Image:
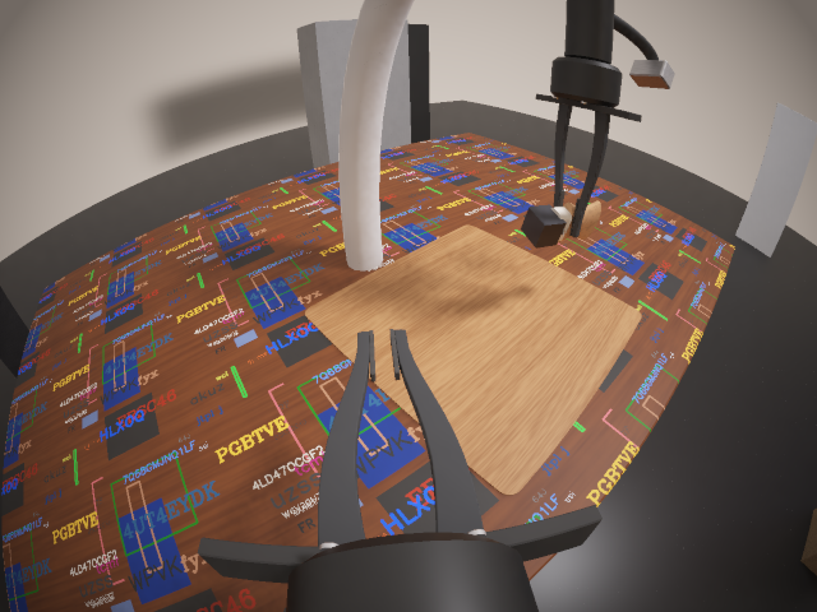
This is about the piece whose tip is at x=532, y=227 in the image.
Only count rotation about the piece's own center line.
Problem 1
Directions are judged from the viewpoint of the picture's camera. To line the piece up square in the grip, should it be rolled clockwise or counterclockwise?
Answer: counterclockwise
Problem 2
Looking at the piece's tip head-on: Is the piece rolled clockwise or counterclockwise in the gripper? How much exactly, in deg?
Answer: clockwise, 16.6°
